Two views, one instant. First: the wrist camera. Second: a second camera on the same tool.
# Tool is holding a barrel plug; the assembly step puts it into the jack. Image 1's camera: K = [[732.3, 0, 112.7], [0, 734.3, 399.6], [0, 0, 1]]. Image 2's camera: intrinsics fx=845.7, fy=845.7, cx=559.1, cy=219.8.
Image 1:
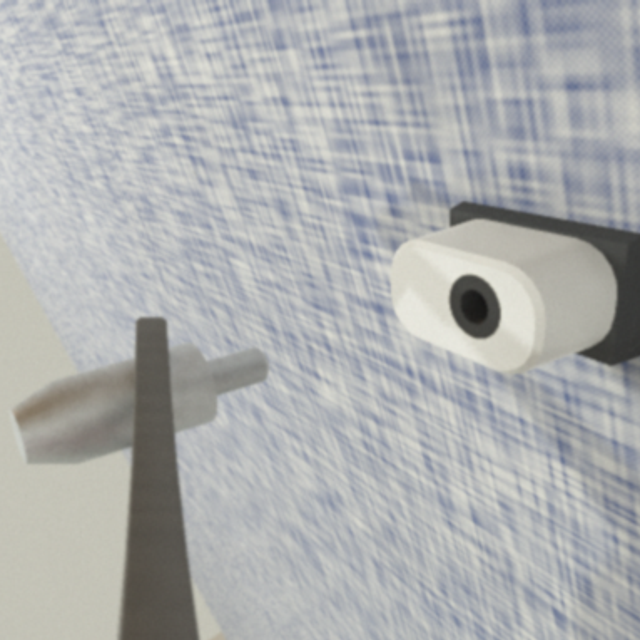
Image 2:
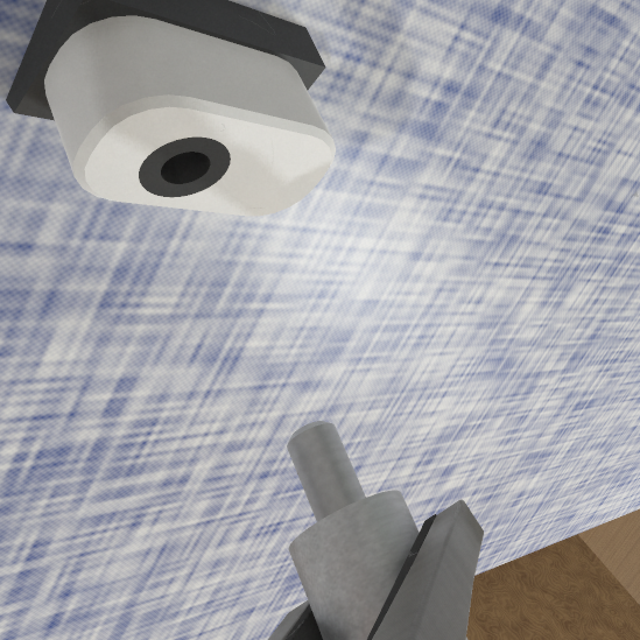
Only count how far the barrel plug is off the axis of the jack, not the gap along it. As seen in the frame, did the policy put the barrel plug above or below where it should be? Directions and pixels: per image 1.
Above
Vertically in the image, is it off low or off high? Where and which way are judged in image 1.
High
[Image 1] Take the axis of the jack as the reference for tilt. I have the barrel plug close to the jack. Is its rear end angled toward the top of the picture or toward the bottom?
Top
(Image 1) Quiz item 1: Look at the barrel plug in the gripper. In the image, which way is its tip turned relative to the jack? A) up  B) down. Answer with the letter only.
B
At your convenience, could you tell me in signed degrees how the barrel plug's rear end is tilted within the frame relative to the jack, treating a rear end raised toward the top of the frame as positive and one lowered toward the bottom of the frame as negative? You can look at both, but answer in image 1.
+2°
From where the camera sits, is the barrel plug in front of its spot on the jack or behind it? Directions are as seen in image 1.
behind
